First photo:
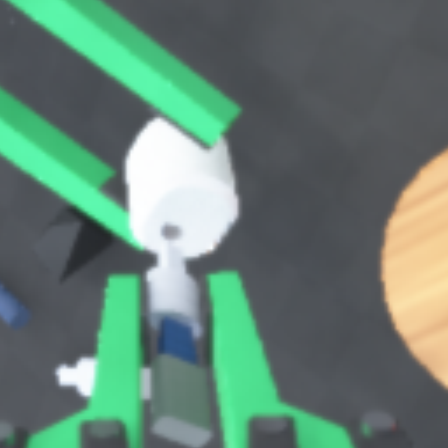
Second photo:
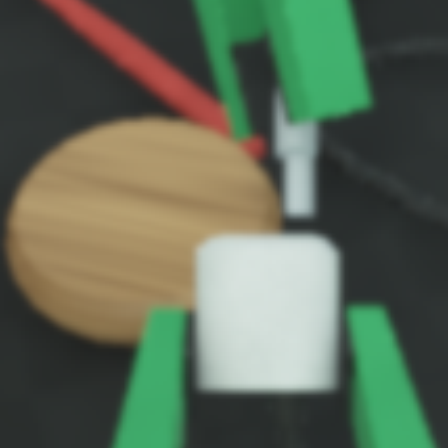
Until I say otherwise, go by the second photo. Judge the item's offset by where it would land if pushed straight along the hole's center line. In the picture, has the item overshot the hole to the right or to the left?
It has overshot to the right.
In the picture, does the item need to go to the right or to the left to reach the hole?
It needs to go to the left.
